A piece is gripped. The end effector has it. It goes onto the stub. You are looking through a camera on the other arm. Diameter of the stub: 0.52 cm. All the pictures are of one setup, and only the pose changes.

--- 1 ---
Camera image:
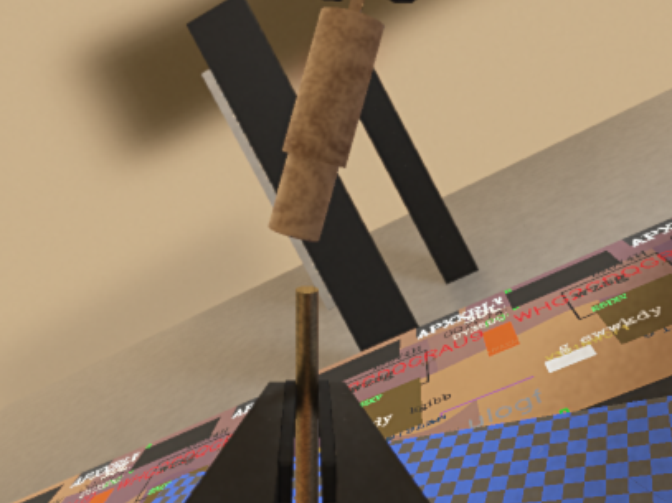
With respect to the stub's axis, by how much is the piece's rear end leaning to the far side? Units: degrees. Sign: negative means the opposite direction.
5
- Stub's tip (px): x=307, y=289
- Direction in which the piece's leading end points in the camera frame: [-0.27, 0.96, 0.00]
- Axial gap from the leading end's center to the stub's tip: 12.5 mm

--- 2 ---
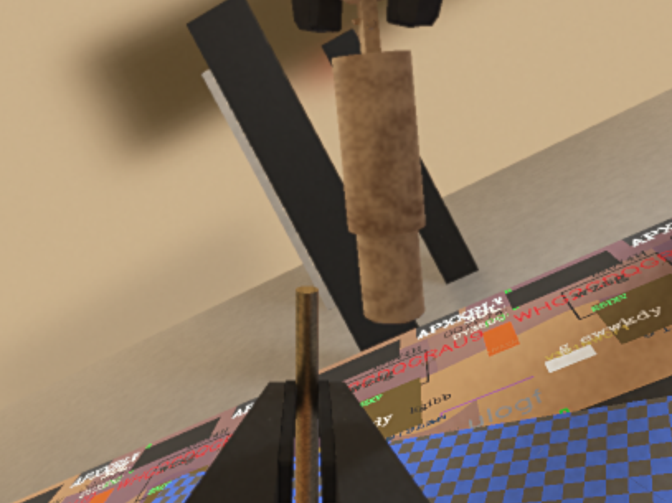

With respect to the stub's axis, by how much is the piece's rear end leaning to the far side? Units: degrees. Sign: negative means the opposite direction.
-1
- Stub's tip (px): x=307, y=289
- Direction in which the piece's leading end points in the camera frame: [0.10, 0.99, 0.11]
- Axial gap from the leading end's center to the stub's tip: 1.3 mm

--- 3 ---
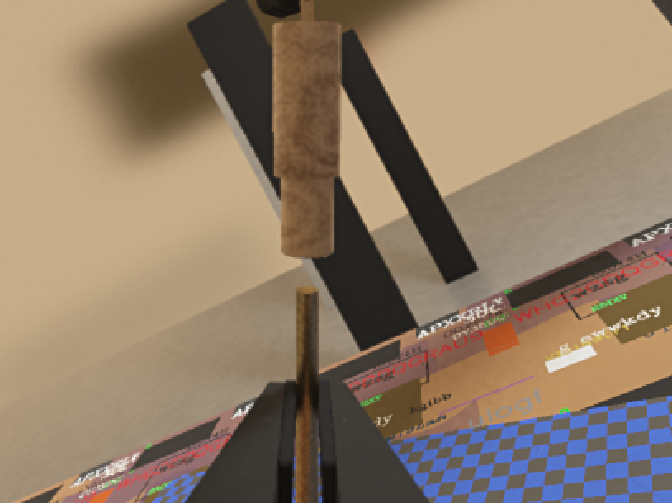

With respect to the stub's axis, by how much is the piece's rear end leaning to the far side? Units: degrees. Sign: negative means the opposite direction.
0
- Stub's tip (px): x=307, y=289
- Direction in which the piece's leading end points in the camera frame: [0.00, 1.00, 0.09]
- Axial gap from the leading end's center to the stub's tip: 8.5 mm

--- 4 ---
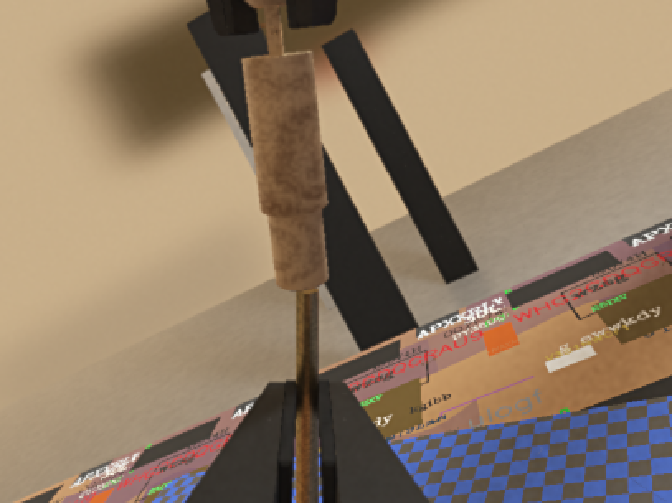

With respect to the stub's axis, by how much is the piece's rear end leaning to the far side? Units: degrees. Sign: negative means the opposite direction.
-6
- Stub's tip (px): x=307, y=289
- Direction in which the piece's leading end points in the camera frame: [0.10, 0.97, 0.20]
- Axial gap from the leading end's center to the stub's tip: 2.3 mm

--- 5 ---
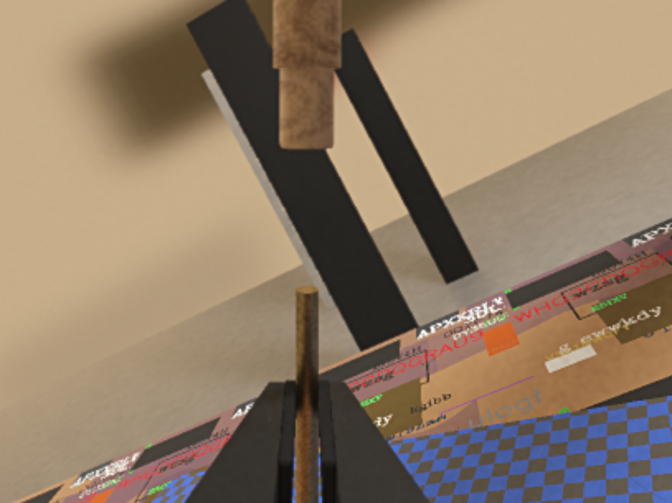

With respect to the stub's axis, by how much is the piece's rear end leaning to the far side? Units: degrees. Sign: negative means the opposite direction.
0
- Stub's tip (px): x=307, y=289
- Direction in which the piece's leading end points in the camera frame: [0.00, 1.00, 0.09]
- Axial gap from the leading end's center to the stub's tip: 31.7 mm

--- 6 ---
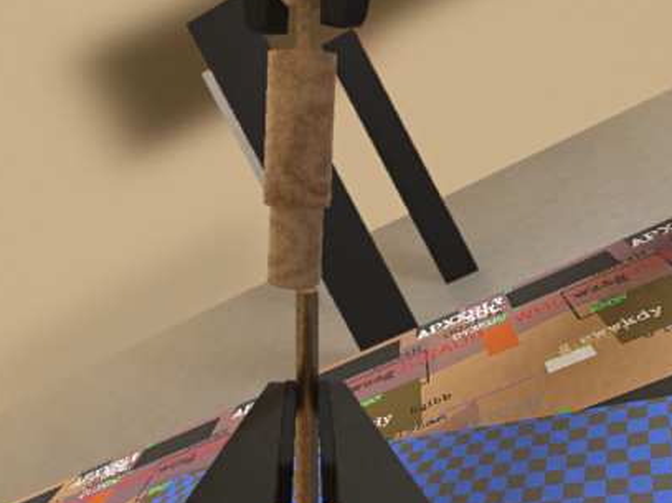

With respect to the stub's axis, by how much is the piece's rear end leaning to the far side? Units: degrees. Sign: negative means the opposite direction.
1
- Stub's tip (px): x=307, y=289
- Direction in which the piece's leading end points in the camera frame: [-0.04, 1.00, 0.07]
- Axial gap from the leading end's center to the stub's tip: 2.6 mm

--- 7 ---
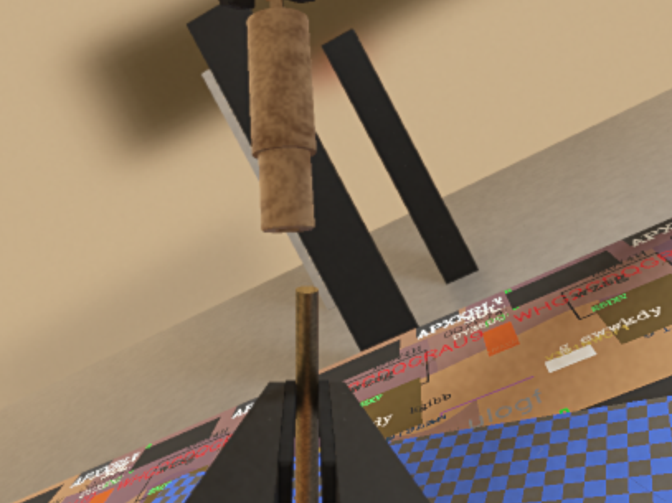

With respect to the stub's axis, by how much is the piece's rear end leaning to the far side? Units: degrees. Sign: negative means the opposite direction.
19
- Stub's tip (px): x=307, y=289
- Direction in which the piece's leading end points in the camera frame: [0.06, 0.97, -0.23]
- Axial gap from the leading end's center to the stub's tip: 13.7 mm

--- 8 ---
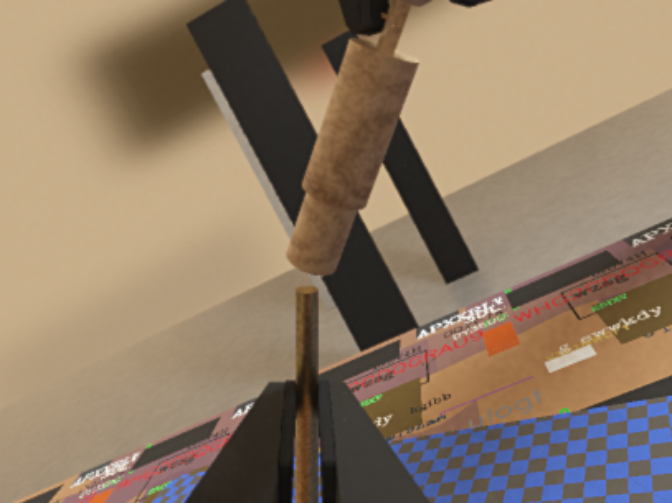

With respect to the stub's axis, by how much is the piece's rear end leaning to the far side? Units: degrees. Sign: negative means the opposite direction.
-13
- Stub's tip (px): x=307, y=289
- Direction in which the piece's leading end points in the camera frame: [-0.30, 0.90, 0.31]
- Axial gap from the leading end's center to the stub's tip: 6.0 mm
